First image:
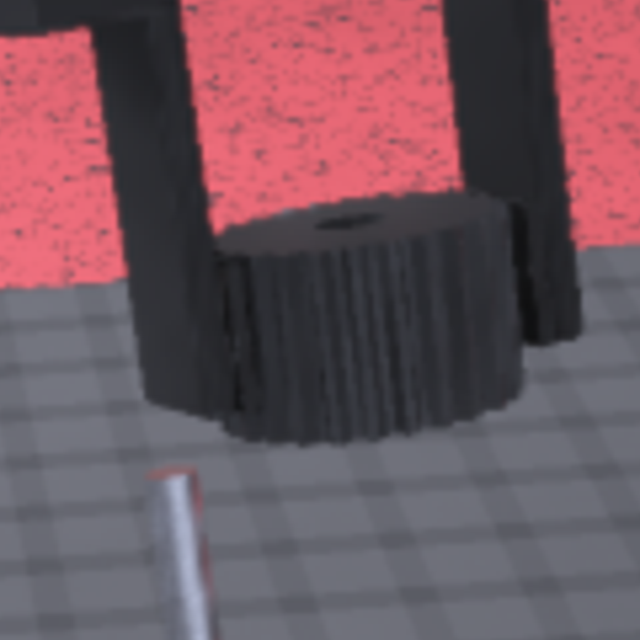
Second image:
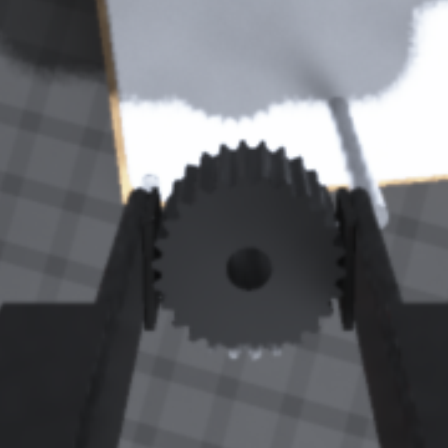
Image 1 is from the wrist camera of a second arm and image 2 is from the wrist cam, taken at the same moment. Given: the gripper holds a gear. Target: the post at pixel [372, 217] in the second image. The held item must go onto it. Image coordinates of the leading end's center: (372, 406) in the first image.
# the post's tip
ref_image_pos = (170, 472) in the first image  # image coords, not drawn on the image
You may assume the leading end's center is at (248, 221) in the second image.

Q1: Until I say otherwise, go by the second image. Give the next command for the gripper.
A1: Shift the gear 21.9 mm right and 3.6 mm away from the camera. Then slide it straight on.
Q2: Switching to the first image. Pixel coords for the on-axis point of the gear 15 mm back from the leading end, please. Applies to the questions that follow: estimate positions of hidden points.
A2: (355, 258)
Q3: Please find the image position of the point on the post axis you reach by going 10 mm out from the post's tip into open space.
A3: (155, 373)
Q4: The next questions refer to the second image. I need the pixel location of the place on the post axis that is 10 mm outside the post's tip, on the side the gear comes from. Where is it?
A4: (380, 242)
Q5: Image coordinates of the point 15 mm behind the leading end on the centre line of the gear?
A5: (249, 258)
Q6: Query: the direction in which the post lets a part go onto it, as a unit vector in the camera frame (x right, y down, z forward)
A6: [0.00, -0.19, 0.98]
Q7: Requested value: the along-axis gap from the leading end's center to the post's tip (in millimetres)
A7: 1.9 mm
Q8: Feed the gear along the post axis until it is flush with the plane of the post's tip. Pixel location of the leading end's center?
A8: (248, 217)
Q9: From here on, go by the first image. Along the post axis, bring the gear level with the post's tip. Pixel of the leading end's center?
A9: (374, 425)
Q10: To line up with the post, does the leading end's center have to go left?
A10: Yes
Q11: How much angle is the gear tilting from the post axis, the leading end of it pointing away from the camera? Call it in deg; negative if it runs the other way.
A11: 2
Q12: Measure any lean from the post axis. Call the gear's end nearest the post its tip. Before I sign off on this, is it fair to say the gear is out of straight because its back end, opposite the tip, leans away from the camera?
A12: No
